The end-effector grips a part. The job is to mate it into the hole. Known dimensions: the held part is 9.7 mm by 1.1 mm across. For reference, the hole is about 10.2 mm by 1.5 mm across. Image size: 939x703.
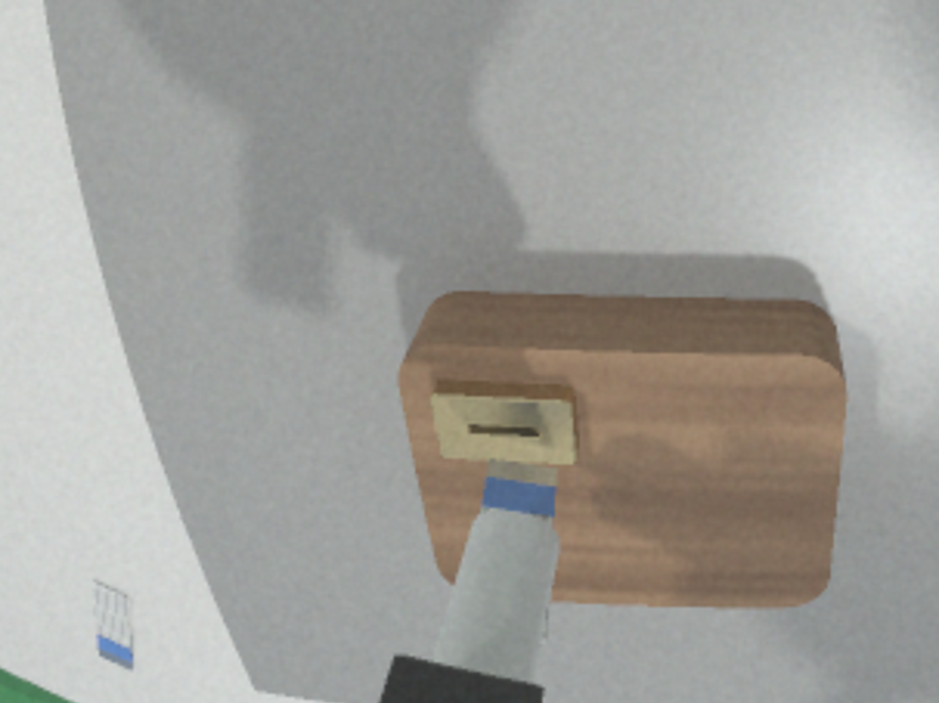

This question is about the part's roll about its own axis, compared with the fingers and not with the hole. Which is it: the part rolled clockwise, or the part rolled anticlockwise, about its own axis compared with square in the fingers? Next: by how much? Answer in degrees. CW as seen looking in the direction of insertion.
0°

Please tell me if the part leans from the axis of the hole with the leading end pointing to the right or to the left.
left

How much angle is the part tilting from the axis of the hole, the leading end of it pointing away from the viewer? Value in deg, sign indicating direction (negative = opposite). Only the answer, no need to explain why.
2

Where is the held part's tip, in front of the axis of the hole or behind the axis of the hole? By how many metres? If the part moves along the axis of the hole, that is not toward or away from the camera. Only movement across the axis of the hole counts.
behind, 0.0018 m

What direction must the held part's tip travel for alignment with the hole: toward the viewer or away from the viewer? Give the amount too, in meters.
toward, 0.0018 m

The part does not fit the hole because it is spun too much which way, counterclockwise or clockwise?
clockwise

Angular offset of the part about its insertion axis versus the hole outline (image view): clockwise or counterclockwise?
clockwise

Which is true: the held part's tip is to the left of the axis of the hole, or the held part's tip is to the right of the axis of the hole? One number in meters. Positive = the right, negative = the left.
0.0040

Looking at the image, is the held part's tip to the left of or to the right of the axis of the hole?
right
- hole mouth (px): x=503, y=432
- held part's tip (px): x=522, y=466
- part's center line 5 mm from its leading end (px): x=520, y=489
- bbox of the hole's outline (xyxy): [468, 426, 538, 438]
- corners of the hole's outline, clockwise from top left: x=468, y=426, x=537, y=429, x=538, y=438, x=469, y=434
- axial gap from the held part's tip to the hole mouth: 0.0039 m
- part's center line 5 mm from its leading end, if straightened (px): x=516, y=489
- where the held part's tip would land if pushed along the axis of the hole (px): x=527, y=448
